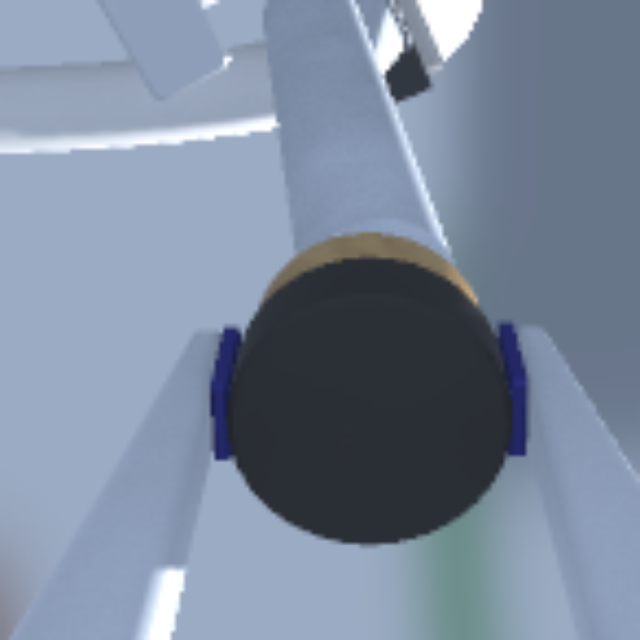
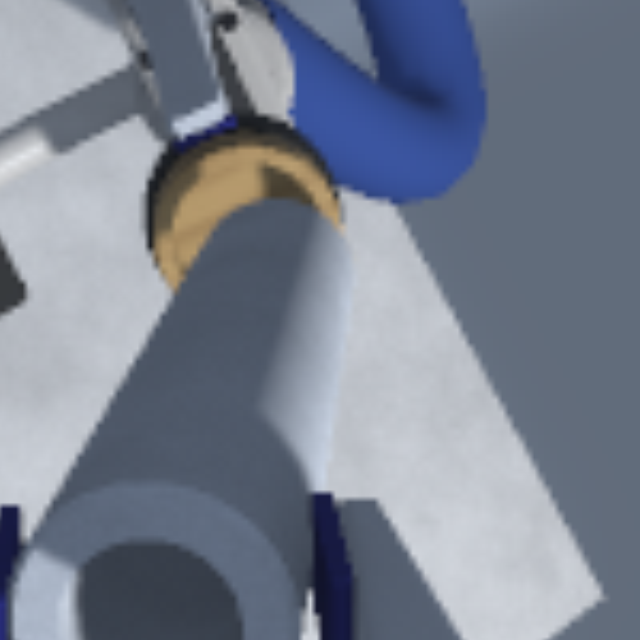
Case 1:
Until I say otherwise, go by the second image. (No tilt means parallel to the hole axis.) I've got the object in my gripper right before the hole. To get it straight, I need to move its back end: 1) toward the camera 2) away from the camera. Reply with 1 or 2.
2
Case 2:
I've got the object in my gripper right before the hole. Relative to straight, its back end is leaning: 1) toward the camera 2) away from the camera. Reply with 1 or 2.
1
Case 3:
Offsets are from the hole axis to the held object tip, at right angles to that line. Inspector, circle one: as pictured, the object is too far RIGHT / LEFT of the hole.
Right
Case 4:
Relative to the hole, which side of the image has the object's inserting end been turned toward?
Right
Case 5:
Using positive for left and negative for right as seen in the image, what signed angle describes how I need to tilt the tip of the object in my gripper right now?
7.6°
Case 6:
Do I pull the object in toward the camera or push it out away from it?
Pull it in toward the camera, 1.3 mm.
